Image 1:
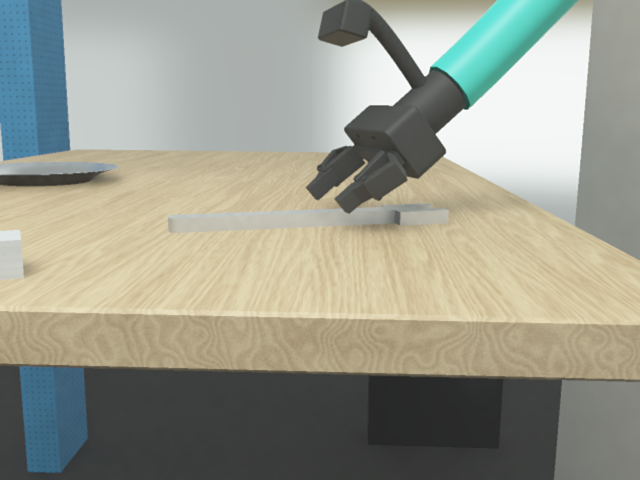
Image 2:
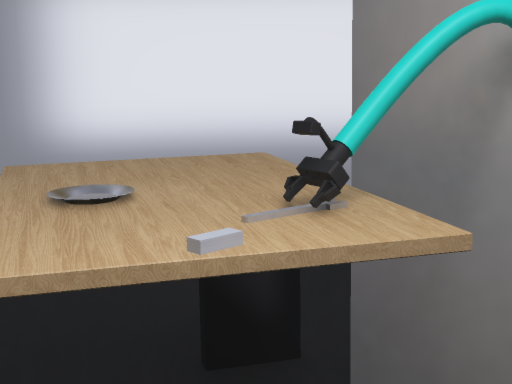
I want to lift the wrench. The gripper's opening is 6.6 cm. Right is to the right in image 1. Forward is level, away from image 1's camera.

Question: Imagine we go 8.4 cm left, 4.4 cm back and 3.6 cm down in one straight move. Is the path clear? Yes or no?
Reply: No
